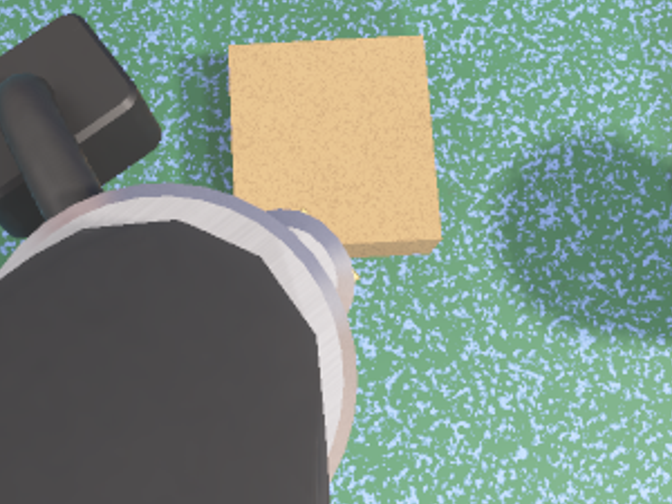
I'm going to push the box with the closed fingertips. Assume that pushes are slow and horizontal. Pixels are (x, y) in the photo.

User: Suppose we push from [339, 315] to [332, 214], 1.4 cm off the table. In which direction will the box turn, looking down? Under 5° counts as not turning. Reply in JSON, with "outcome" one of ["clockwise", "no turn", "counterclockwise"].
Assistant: {"outcome": "no turn"}
